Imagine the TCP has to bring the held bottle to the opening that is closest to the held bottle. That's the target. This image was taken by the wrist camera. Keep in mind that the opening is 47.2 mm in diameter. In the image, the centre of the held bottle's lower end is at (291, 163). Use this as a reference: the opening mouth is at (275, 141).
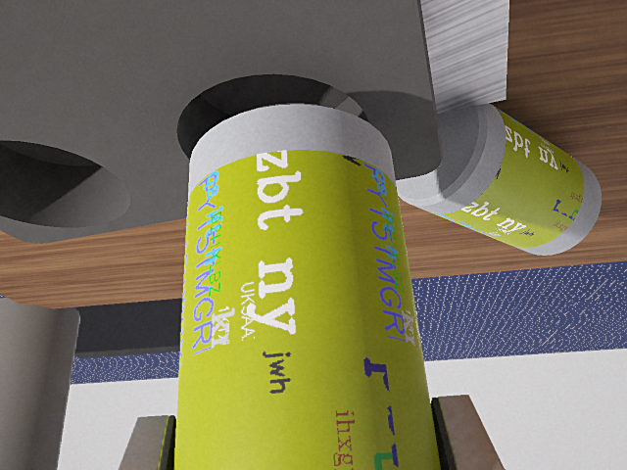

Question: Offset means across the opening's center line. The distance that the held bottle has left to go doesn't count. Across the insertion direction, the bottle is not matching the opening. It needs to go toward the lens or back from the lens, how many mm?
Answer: Back from the lens, 5.1 mm.
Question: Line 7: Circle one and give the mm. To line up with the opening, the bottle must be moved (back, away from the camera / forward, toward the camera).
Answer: Back, away from the camera, 5.1 mm
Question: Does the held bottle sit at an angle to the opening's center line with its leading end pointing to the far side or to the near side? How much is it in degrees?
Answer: Far side, 1.4°
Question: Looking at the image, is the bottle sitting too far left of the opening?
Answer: No
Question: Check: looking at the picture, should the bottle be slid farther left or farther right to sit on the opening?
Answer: Farther left
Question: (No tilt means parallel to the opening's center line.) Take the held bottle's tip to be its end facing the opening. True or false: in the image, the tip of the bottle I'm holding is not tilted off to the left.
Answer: False
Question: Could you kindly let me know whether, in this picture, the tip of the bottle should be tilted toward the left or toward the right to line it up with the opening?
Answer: The tip should be tilted toward the right.
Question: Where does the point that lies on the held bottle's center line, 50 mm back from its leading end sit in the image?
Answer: (303, 384)
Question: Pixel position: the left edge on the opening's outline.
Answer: (178, 141)
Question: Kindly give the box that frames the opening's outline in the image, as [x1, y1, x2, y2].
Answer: [177, 74, 370, 189]
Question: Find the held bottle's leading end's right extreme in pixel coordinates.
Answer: (380, 161)
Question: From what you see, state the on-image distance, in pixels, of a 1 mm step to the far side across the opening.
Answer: 2.4
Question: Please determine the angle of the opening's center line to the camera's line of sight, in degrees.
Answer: 54.5°
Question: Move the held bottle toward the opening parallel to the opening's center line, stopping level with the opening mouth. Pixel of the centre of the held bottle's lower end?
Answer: (290, 128)
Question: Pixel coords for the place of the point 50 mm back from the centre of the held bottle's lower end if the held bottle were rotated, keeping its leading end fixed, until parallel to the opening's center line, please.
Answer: (295, 385)
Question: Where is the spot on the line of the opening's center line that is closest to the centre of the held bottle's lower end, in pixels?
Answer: (275, 175)
